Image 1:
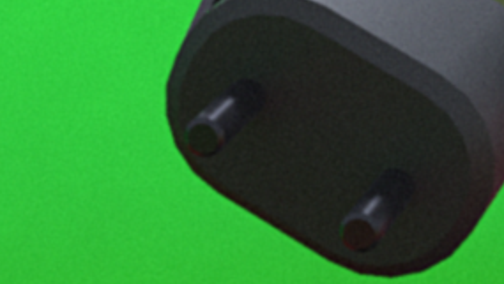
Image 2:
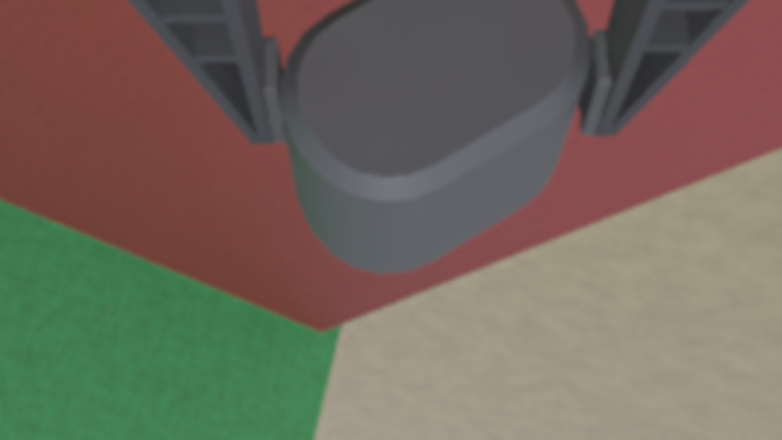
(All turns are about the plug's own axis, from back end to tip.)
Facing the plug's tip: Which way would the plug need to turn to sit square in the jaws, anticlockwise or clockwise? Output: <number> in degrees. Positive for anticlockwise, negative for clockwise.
31
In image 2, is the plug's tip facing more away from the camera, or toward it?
away
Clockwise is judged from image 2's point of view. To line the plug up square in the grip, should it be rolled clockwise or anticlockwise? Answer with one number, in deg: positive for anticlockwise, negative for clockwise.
-31
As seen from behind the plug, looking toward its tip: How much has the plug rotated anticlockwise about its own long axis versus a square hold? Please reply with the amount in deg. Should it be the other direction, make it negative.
31
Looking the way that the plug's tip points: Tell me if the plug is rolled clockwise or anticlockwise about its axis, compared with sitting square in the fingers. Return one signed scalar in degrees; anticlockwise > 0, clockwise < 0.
31
